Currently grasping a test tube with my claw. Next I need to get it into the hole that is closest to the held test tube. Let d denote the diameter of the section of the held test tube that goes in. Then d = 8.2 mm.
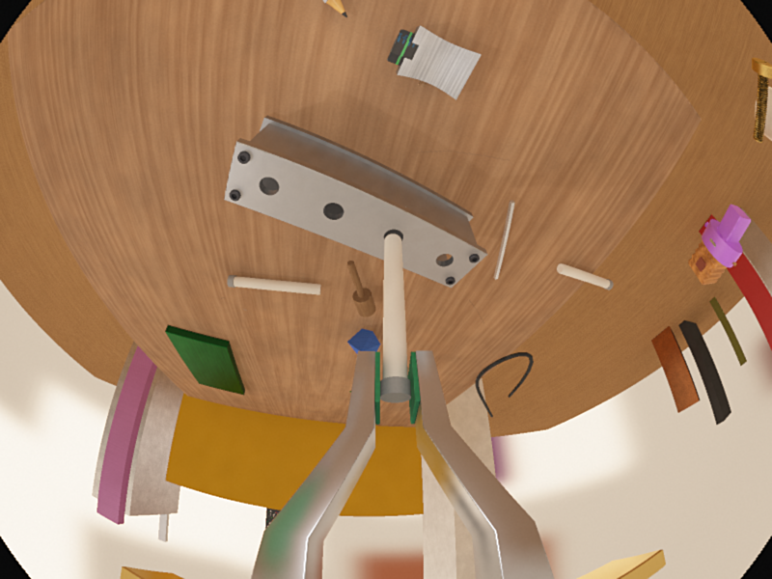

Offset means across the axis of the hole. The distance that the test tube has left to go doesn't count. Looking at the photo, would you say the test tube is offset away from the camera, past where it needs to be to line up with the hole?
Yes
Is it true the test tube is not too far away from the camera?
No
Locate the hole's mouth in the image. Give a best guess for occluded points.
(393, 237)
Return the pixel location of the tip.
(392, 239)
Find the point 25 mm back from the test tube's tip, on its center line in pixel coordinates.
(393, 277)
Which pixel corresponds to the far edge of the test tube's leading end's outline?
(393, 245)
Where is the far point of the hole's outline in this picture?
(393, 244)
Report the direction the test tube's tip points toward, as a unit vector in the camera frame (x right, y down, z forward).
[0.00, -0.75, 0.66]
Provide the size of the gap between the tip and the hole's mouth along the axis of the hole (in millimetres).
0 mm
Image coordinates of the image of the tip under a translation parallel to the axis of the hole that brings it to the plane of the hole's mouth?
(392, 239)
